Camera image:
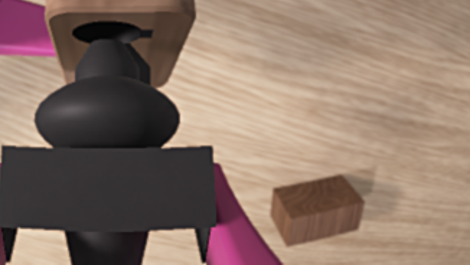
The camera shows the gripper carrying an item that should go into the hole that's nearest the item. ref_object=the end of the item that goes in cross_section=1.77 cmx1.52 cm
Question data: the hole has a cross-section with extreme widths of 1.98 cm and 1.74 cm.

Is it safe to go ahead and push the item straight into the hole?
Yes. It's lined up and straight, so guide it straight in.
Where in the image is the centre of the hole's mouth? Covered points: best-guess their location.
(107, 33)
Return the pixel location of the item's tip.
(107, 44)
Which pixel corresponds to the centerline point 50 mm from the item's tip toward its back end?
(106, 254)
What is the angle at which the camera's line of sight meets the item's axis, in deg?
71°
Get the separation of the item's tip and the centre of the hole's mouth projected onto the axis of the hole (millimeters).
2.9 mm
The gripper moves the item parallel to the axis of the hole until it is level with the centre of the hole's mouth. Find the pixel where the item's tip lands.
(107, 33)
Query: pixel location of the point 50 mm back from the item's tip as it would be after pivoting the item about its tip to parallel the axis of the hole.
(106, 254)
